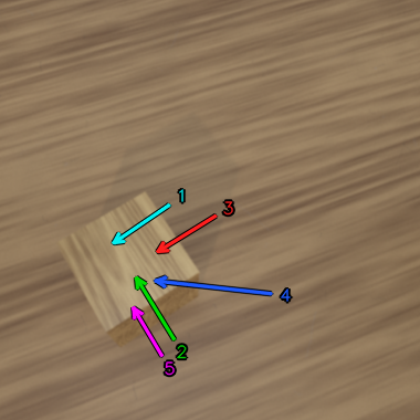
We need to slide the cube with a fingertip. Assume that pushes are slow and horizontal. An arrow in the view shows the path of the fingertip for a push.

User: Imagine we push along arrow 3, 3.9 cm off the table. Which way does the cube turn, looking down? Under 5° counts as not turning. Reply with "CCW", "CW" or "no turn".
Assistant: no turn
